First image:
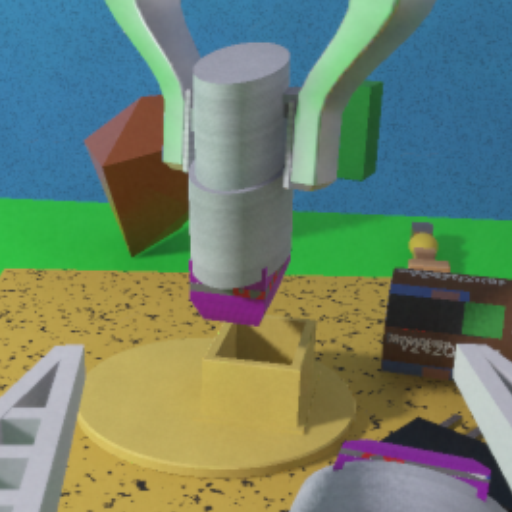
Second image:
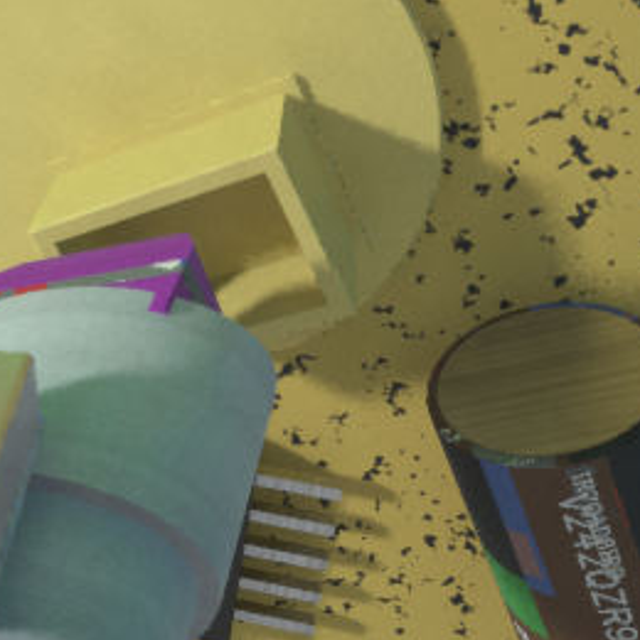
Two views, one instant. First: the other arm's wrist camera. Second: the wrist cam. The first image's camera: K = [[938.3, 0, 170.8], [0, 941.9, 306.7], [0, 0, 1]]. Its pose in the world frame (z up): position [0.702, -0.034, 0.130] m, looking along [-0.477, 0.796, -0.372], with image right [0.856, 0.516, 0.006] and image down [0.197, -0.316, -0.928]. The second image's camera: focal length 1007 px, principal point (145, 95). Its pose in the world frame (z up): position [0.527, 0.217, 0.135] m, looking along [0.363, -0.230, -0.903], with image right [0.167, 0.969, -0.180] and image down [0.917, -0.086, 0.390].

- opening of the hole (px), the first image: (262, 338)
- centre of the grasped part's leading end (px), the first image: (242, 303)
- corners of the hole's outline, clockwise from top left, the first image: (236, 314), (306, 322), (291, 365), (214, 356)
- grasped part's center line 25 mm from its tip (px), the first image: (242, 220)
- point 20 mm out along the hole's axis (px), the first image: (265, 272)
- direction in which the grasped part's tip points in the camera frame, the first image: [0.03, 0.88, 0.48]
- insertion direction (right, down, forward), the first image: [-0.01, 0.93, 0.37]
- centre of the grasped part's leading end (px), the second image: (125, 300)
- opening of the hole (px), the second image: (189, 273)
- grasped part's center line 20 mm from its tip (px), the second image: (67, 412)
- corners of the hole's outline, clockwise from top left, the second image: (53, 243), (265, 171), (328, 304), (121, 363)
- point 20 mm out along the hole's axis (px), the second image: (164, 368)
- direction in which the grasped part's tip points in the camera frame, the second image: [0.29, -0.42, 0.86]
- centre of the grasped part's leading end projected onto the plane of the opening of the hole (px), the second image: (143, 249)
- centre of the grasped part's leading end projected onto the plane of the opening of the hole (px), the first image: (240, 342)
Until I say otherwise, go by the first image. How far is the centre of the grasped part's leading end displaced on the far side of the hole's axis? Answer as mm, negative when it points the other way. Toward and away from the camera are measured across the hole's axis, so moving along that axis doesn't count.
-3.3
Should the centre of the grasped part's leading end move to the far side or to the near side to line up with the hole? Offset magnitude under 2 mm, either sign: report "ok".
far side
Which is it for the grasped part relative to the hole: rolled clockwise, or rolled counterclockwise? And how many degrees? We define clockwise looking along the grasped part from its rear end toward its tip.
4.1 degrees clockwise
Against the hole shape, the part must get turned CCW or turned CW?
CCW
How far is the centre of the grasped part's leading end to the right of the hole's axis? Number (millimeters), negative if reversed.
-6.1
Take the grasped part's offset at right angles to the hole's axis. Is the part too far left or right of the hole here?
left
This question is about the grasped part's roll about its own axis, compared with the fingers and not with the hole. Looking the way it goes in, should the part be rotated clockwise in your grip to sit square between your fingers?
Yes
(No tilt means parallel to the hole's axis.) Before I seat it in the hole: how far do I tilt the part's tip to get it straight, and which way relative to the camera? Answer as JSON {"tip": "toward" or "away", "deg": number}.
{"tip": "toward", "deg": 6.8}
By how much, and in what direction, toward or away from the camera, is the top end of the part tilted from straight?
6.8° toward the camera
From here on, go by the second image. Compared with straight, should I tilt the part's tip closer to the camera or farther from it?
Farther from the camera.
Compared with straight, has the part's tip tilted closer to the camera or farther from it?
Closer to the camera.
